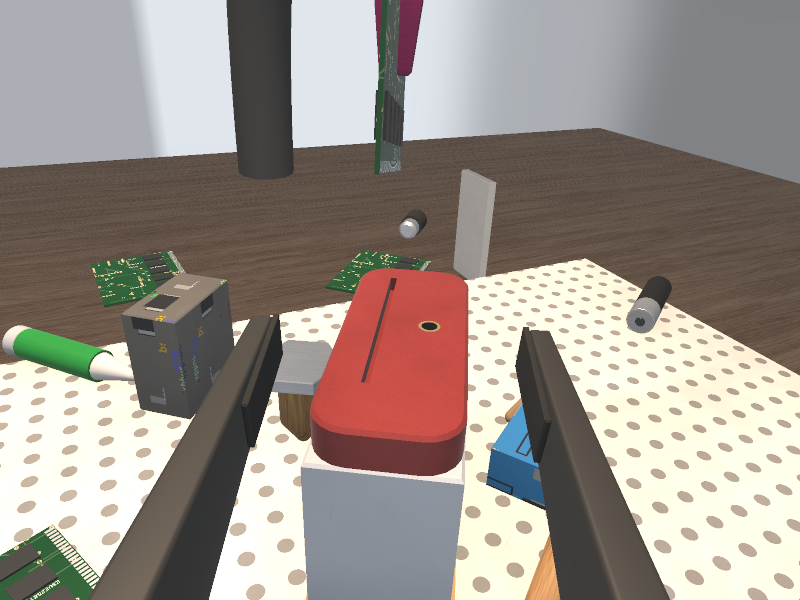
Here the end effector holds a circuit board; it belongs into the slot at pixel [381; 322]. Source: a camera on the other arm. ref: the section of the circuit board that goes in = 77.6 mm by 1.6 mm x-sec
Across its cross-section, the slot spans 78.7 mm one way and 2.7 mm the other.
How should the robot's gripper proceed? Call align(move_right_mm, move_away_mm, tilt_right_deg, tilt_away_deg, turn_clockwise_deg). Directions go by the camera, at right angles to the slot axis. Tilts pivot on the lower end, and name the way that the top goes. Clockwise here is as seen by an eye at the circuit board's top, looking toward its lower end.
align(-1.3, -17.1, -1, -14, 1)
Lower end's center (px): (389, 172)
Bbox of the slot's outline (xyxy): [361, 278, 397, 381]
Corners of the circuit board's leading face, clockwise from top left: (374, 174), (396, 171), (400, 171), (380, 174)
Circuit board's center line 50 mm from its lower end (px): (397, 23)
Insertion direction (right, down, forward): [-0.04, 0.89, 0.46]
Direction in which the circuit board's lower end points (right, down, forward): [-0.06, 0.97, 0.23]
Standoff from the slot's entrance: 52.6 mm
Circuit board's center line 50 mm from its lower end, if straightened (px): (394, 19)
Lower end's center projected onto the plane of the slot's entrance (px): (385, 301)
